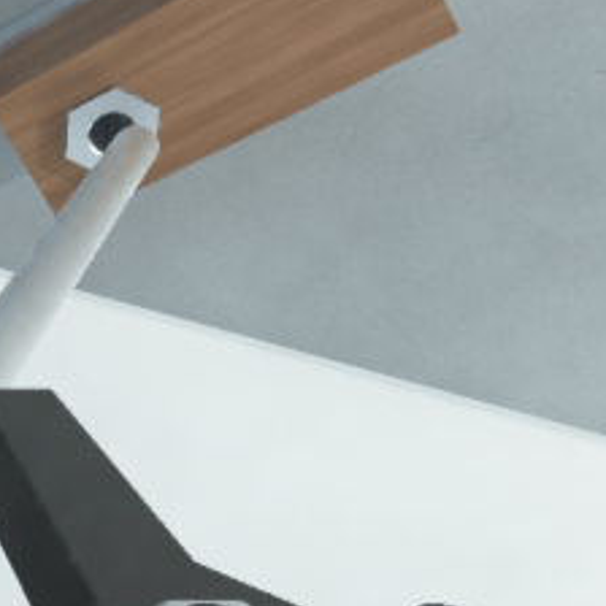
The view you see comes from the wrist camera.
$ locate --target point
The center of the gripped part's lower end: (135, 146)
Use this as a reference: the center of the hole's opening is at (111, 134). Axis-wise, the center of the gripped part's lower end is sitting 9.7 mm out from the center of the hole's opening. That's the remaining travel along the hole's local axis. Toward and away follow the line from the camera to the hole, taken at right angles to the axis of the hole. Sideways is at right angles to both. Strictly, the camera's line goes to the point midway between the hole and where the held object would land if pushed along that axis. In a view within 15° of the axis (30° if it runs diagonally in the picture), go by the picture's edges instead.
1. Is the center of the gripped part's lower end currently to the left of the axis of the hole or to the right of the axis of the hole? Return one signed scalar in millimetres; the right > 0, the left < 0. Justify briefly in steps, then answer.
Tip at (135, 146), hole at (111, 134)
Gap along the axis ≈ 9.7 mm
Pushed straight in, it lands at (128, 128)
Its miss has a component of 17.4 px to the right
Scale that way ≈ 6.52 px/mm
Offset = 17.4 / 6.52 = 2.7 mm
Final answer: +2.7

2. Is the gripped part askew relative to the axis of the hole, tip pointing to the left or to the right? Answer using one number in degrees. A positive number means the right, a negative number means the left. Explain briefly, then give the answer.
Tip at (135, 146)
50 mm back along its center line: (59, 258)
If it were straight, that would be at (188, 273)
The difference has a component of 114.7 px to the left
At about 8.57 px/mm, that's 114.7 / 8.57 = 13.4 mm
Its rear end leans asin(13.4 / 50) = 16° that way, so its tip points to the right
Final answer: +16

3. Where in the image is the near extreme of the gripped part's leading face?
(129, 126)

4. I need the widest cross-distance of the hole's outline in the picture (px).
48

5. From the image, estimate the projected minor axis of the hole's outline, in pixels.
40

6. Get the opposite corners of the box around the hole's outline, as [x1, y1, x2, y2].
[88, 113, 135, 154]
